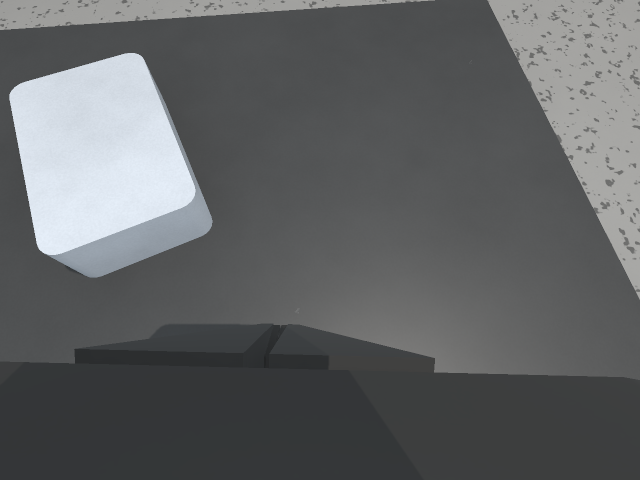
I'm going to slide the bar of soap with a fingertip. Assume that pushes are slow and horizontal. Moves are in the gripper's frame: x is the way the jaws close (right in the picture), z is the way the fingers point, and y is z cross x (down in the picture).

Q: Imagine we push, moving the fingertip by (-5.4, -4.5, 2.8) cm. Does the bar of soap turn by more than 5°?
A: No

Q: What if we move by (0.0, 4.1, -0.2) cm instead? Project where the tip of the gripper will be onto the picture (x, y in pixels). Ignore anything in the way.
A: (277, 460)
